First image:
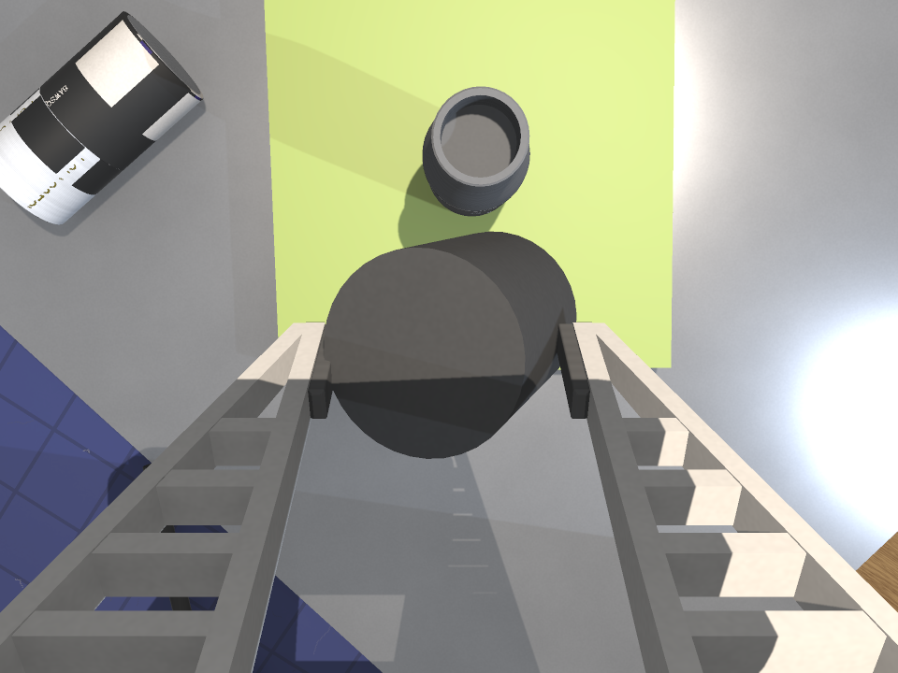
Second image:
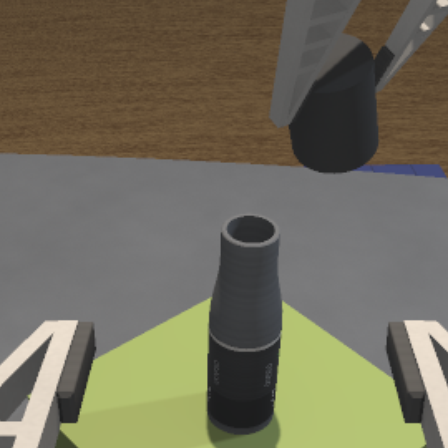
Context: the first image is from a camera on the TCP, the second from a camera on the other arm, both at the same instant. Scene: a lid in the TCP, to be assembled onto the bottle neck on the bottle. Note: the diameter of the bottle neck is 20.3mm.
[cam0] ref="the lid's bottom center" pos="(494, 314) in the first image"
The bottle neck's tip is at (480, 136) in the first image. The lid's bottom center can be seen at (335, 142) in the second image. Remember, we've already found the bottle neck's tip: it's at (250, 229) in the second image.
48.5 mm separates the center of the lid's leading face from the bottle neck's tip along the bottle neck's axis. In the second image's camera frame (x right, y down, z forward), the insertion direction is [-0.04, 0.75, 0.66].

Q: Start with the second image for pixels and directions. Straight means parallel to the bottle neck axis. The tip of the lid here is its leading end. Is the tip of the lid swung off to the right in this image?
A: Yes.
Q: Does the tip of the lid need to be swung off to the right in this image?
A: No.
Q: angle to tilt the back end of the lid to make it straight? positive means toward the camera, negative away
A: -17°
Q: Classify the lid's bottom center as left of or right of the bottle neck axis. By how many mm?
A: right, 24.2 mm
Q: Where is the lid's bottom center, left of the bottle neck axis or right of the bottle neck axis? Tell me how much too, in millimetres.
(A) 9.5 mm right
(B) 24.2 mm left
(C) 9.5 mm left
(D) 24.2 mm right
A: D
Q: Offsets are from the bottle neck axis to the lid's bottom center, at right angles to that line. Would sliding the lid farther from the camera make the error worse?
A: No
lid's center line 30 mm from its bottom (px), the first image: (424, 353)
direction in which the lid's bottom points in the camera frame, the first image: [0.33, -0.18, 0.93]
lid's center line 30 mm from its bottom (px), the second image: (326, 64)
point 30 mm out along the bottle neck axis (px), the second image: (255, 153)
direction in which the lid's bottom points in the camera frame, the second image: [0.16, 0.54, 0.83]
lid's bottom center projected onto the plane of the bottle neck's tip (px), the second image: (320, 274)
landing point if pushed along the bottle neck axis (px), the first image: (483, 295)
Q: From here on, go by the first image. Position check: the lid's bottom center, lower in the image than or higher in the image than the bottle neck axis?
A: lower
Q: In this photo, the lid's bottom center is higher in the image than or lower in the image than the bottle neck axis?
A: lower
